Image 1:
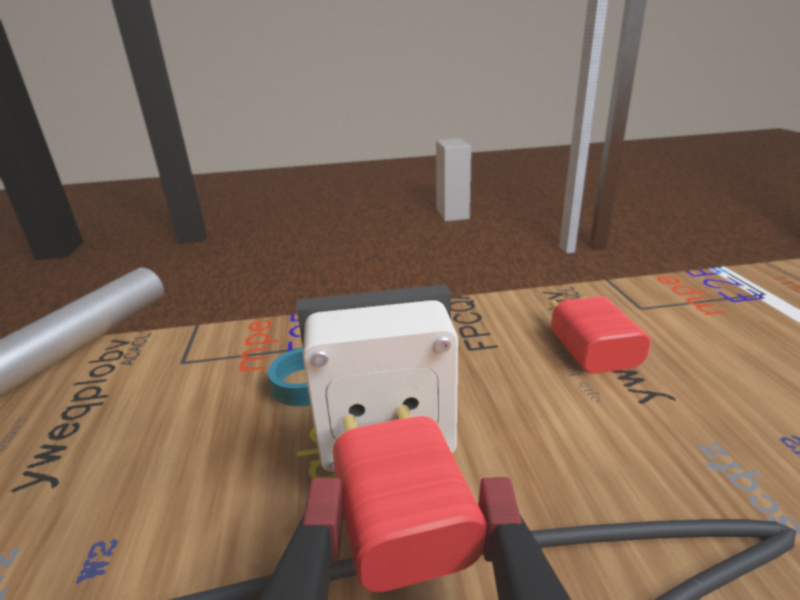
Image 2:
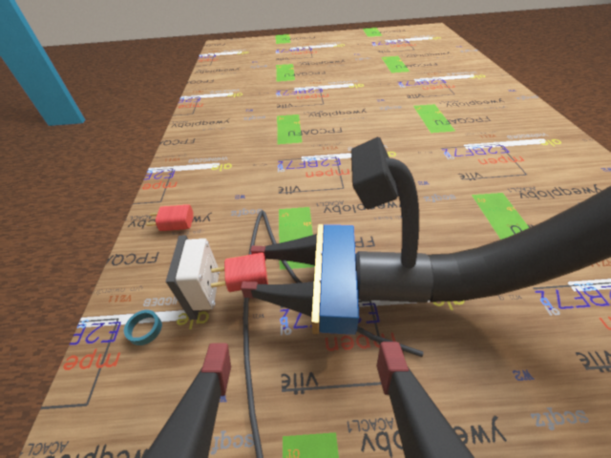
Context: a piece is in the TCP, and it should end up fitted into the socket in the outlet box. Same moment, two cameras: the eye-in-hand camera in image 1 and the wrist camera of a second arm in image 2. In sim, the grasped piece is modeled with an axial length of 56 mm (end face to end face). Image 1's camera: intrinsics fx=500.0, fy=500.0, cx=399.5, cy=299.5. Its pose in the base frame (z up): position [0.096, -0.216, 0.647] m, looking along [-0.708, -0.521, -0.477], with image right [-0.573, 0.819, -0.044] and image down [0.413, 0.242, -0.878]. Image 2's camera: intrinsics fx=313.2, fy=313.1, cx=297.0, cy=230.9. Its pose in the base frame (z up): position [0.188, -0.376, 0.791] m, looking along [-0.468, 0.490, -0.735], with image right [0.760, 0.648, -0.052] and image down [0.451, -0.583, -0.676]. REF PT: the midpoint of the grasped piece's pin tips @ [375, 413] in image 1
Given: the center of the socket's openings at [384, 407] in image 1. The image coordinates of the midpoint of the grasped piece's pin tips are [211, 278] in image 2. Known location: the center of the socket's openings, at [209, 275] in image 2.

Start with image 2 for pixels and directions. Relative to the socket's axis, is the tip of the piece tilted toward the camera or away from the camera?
toward
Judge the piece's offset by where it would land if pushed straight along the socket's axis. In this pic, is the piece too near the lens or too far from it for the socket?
Too near
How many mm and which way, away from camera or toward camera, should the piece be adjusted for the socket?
0.9 mm away from the camera.
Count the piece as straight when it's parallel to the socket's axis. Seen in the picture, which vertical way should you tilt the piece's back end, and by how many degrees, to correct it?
Down, 6°
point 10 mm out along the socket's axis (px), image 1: [387, 426]
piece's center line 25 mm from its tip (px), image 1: [393, 466]
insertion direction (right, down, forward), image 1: [-0.13, -0.47, 0.87]
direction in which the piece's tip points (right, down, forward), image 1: [-0.26, -0.45, 0.85]
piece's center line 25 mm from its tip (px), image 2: [235, 274]
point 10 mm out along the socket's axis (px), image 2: [219, 274]
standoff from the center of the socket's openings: 1.6 mm
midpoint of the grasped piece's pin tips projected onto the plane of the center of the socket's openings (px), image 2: [209, 278]
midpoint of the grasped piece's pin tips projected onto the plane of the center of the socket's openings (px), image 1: [375, 410]
